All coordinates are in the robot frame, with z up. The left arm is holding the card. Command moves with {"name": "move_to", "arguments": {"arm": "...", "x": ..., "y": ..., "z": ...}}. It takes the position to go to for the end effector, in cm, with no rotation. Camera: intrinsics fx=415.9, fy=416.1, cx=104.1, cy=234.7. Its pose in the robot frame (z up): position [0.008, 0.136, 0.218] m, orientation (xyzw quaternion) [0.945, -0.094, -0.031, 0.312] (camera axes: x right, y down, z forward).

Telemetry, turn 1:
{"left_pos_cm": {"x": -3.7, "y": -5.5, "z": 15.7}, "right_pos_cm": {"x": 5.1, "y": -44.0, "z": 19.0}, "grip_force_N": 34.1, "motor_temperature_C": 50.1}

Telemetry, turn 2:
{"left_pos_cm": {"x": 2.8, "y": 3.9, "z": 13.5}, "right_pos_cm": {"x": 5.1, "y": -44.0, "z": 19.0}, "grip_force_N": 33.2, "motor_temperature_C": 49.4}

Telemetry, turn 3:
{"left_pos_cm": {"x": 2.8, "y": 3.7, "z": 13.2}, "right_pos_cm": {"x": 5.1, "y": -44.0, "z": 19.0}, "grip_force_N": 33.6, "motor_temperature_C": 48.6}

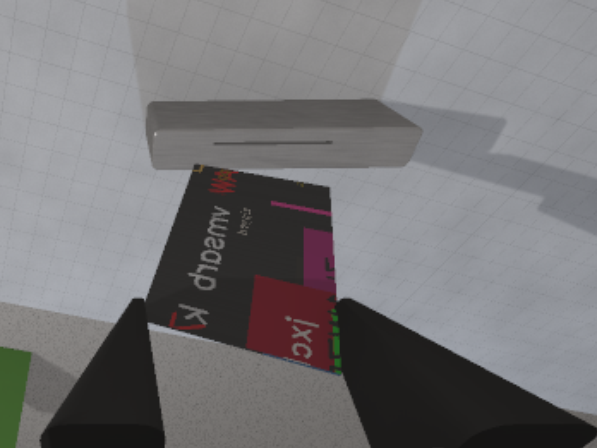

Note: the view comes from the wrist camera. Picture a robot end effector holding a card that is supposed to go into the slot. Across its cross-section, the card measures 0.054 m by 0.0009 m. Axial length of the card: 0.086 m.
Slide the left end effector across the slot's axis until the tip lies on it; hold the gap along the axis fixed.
{"name": "move_to", "arguments": {"arm": "left", "x": 4.1, "y": 3.8, "z": 13.2}}
